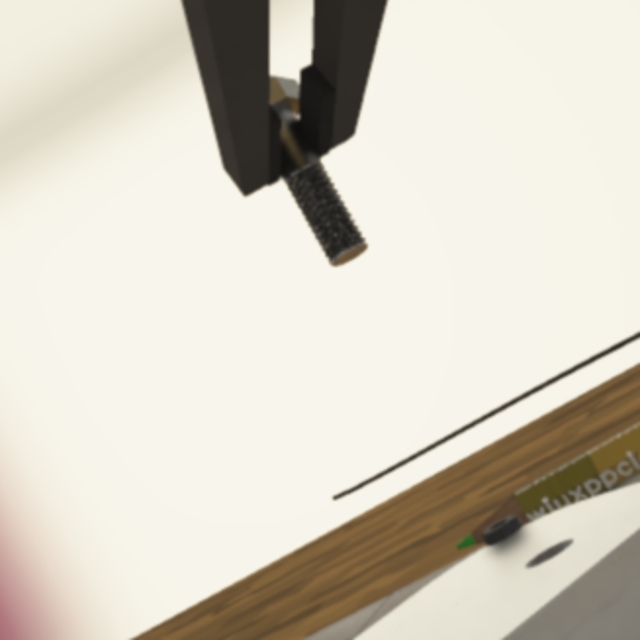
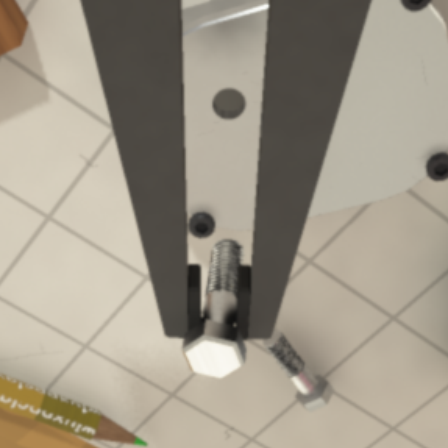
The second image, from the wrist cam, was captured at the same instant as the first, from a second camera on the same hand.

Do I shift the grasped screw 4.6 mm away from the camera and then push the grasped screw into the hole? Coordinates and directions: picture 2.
Not yet. That move goes the wrong way. Tilt the grasped screw's tail end 5.1° right and 7.7° toward the camera, pivoting on its tip. Move the grasped screw 4.6 mm toward the camera. Then slide it straight in.
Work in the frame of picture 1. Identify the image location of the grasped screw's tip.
(350,256)
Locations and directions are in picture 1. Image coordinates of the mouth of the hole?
(549,553)
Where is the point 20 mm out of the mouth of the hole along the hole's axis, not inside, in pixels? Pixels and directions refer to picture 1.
(464,415)
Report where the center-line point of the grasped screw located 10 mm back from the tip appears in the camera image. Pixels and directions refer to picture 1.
(314,193)
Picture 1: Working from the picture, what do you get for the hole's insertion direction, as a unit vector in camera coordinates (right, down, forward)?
[0.52, 0.85, -0.10]
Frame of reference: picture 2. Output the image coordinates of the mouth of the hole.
(229,104)
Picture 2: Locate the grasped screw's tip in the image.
(228,250)
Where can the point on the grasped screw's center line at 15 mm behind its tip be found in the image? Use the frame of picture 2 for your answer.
(219,310)
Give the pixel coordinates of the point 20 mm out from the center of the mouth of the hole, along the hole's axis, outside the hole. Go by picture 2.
(228,154)
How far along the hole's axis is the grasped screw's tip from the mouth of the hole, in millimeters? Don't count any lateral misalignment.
45.2 mm
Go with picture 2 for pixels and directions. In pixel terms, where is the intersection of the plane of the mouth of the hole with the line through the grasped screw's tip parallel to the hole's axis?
(229,124)
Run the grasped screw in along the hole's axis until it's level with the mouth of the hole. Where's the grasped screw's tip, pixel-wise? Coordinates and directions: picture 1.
(534,554)
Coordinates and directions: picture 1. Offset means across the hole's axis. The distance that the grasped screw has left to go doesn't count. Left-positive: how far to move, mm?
-1.7 mm
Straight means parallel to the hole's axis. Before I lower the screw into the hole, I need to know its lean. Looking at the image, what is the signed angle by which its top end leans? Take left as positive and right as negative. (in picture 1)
-2.3°
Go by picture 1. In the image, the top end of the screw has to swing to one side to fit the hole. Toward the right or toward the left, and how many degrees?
Toward the left, 2.3°
